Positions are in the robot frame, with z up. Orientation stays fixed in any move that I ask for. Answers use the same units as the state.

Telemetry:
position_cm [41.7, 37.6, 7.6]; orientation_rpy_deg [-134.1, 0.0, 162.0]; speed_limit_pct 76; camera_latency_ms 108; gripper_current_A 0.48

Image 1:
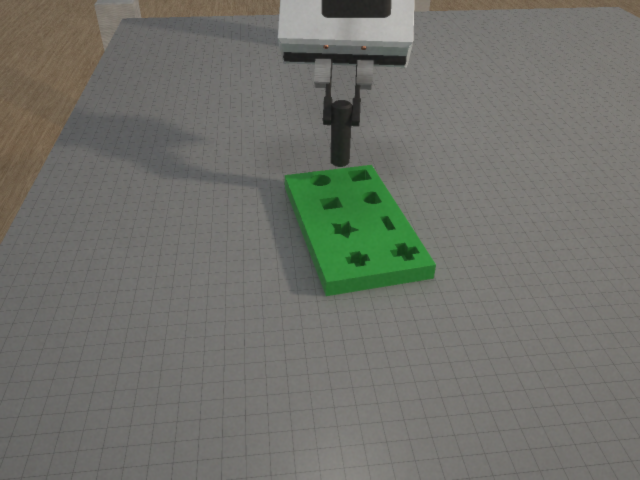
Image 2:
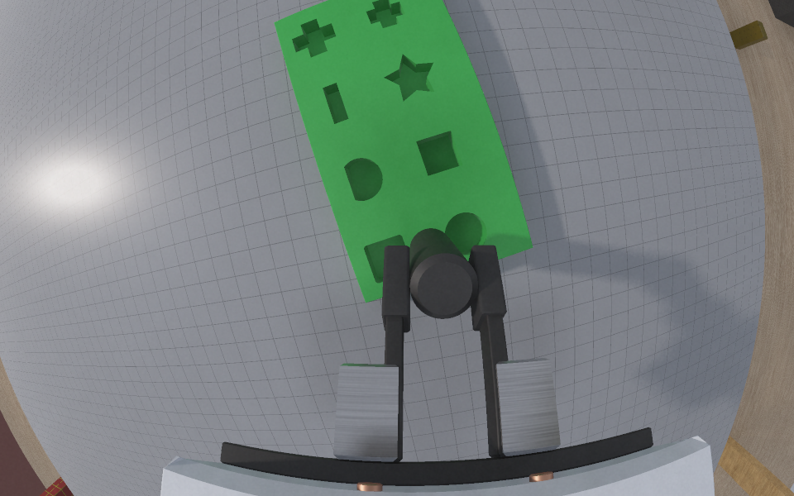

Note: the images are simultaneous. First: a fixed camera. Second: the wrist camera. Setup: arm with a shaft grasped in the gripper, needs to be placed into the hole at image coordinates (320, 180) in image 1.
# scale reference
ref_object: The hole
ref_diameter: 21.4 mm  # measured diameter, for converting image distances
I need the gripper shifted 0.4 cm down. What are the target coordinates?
[41.7, 37.6, 7.2]
